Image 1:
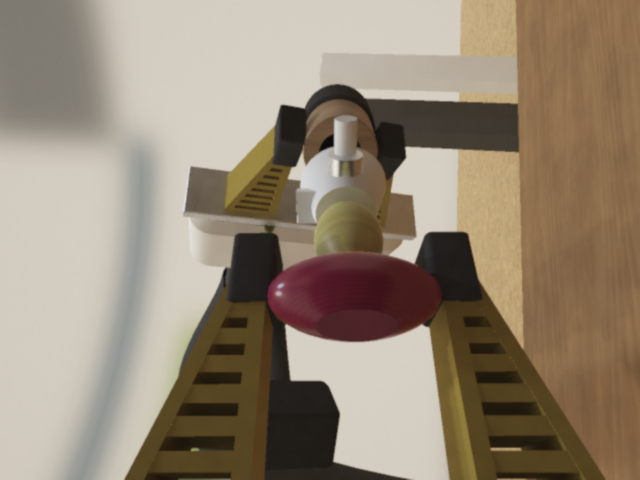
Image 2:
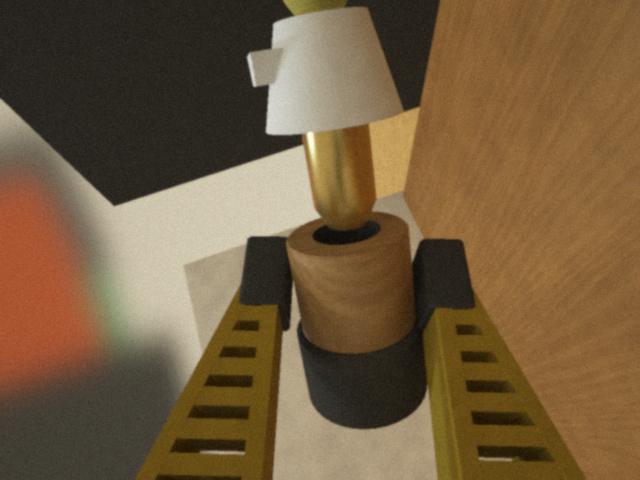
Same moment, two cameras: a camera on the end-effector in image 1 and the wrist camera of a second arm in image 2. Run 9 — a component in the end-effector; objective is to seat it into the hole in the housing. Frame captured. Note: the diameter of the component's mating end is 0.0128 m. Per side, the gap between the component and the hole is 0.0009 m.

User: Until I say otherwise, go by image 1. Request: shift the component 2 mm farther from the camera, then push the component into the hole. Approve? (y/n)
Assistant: No. That move goes the wrong way. Move the component 2 mm closer to the camera. Then slide it straight in.
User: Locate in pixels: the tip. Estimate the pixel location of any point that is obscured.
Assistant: (340, 161)
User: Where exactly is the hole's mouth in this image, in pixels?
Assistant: (340, 153)
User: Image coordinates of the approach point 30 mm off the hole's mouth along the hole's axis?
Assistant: (343, 191)
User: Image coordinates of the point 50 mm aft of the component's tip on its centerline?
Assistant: (348, 239)
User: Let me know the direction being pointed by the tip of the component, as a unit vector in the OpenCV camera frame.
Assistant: [0.00, -0.53, 0.85]
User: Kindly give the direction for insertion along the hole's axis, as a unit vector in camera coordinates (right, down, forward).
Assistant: [0.00, -0.53, 0.85]
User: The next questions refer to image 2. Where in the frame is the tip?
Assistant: (347, 222)
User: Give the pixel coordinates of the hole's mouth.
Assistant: (346, 231)
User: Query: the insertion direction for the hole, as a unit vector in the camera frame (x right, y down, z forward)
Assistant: [0.15, 0.92, 0.37]
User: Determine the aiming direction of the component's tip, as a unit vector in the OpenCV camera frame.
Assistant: [0.15, 0.92, 0.37]
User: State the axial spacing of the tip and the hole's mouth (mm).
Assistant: 2 mm
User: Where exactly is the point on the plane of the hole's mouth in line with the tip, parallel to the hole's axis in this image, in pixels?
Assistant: (349, 233)
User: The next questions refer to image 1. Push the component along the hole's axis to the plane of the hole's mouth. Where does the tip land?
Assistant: (340, 158)
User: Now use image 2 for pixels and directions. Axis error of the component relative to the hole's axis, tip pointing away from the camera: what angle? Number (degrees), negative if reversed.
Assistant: 0
